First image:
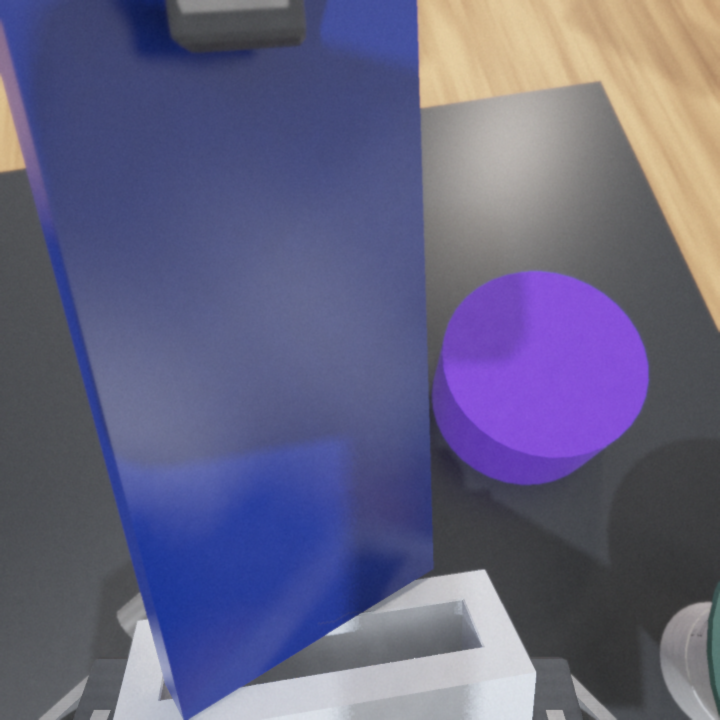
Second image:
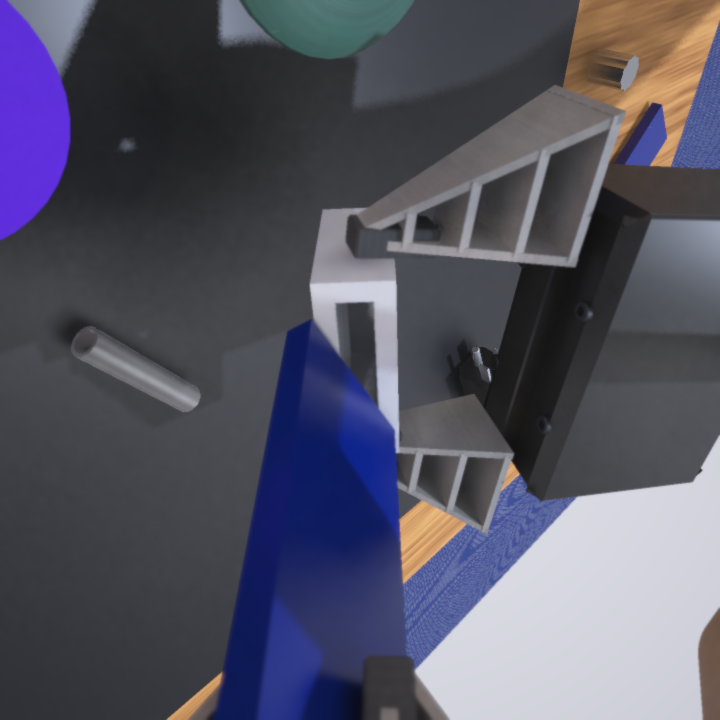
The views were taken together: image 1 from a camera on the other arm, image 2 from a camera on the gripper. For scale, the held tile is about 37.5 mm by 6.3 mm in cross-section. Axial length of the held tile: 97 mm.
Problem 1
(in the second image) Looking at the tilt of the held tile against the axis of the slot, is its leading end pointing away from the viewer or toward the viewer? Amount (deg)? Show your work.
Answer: Leading end at [344, 383]
50 mm back along its center line: [335, 572]
If it were straight, that would be at [333, 567]
The difference has a component of 4.6 px away from the viewer
At about 3.71 px/mm, that's 4.6 / 3.71 = 1.2 mm
Its rear end leans asin(1.2 / 50) = 1° that way, so its leading end points toward the viewer
Answer: 1° toward
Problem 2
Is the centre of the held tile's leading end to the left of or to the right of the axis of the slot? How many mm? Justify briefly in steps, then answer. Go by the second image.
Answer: Leading end at [344, 383], slot at [359, 376]
Gap along the axis ≈ 0.6 mm
Pushed straight in, it lands at [344, 381]
Its miss has a component of 14.4 px to the left
Scale that way ≈ 4.3 px/mm
Offset = 14.4 / 4.3 = 3.3 mm
Answer: 3.3 mm left
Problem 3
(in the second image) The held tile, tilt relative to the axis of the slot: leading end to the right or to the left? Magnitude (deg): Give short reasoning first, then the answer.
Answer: Leading end at [344, 383]
50 mm back along its center line: [335, 572]
If it were straight, that would be at [333, 567]
The difference has a component of 1.7 px to the right
At about 6.06 px/mm, that's 1.7 / 6.06 = 0.3 mm
Its rear end leans asin(0.3 / 50) = 0° that way
Answer: 0°
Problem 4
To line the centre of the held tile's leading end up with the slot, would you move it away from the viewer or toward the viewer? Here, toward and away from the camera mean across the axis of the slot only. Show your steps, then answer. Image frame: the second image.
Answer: The second image: leading end at [344, 383], slot at [359, 376]
The first image: leading end at [312, 622], slot at [323, 644]
Let g be the gap along the axis, d the offset away from the second image's camera, and s the offset to the right in the second image
s ≈ -3.3 mm
In the second image it looks 1.5 mm out along the axis: 0.6 g + 0.8 d + 0.02 s = 1.5
In the first image it looks -1.3 mm across the axis (right is positive): -1.0 d - 0.07 s = -1.3
Solving: g = 0.6 mm, d = 1.5 mm
Answer: toward
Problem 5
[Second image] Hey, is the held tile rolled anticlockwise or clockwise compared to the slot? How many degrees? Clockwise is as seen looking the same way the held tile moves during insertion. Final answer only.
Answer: 27° anticlockwise
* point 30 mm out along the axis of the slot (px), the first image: [305, 438]
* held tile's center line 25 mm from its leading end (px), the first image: [290, 459]
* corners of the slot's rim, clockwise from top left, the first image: [169, 643], [462, 598], [482, 646], [159, 699]
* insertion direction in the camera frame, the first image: [0.04, 0.93, 0.38]
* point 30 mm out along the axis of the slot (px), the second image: [356, 470]
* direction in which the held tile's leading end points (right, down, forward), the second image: [0.00, -0.60, 0.80]
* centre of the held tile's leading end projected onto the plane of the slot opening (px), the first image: [312, 625]
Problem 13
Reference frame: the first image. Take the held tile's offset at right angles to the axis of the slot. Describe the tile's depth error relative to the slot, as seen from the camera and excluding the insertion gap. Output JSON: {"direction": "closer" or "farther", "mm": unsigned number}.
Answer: {"direction": "farther", "mm": 3.5}
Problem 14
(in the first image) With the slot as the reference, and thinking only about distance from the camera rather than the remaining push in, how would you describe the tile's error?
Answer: Further from the camera than the target
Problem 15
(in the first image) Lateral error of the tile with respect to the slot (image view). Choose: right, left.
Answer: Left
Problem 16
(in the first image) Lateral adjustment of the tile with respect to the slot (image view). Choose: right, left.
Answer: Right
